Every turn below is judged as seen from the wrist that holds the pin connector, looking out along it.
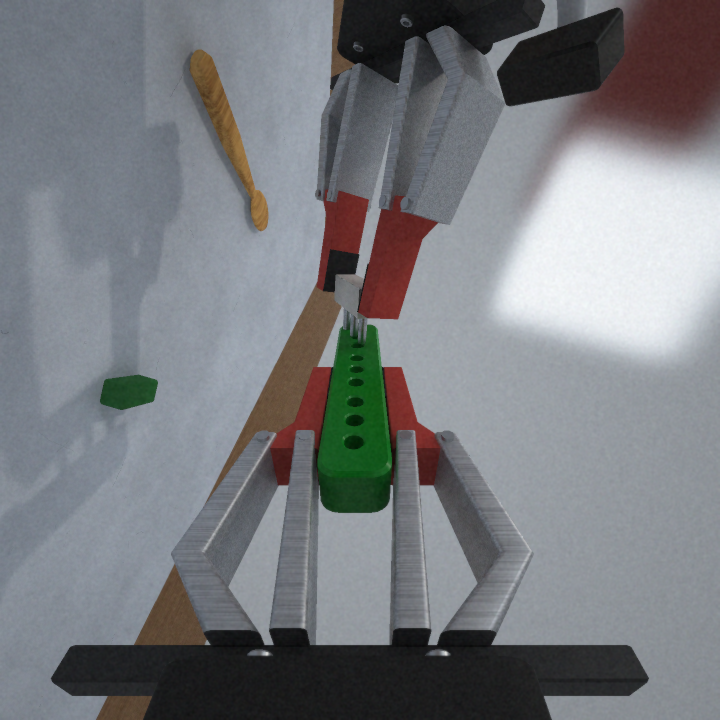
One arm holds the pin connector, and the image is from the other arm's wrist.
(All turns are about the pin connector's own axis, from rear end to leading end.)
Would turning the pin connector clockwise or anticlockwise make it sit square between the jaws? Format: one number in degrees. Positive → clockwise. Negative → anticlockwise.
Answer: -9
